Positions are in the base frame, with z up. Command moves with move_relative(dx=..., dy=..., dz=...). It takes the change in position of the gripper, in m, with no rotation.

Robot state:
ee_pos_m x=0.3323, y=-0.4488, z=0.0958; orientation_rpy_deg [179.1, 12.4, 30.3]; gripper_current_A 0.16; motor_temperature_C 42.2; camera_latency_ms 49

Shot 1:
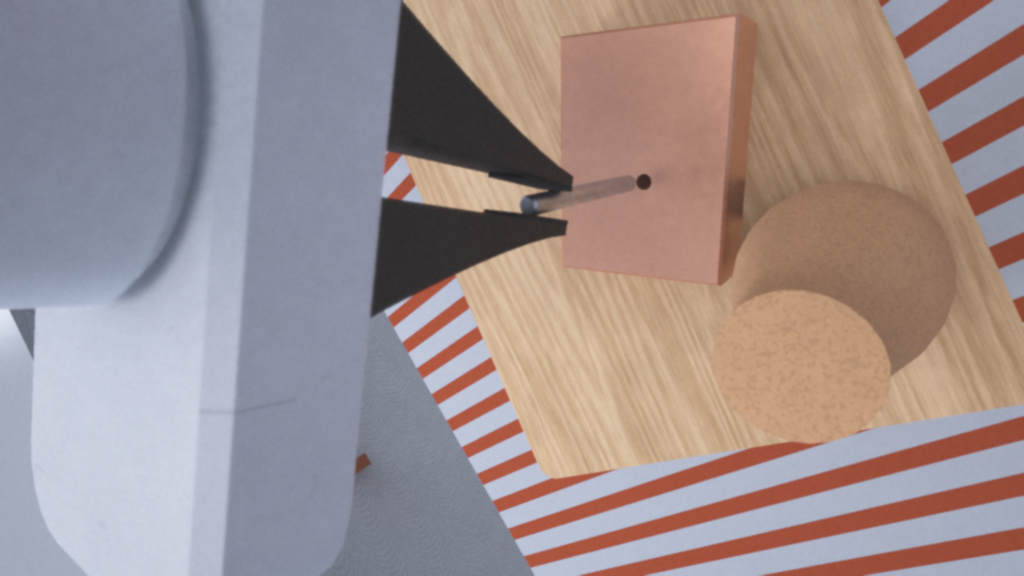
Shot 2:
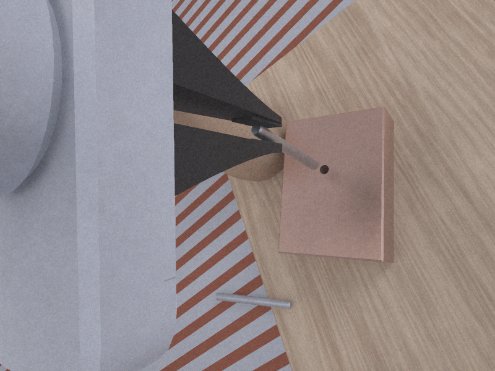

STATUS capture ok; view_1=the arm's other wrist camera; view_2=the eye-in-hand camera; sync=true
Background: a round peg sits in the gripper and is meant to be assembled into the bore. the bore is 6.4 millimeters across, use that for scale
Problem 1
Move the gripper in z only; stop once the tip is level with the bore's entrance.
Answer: move_relative(dx=0.0000, dy=0.0000, dz=-0.0154)
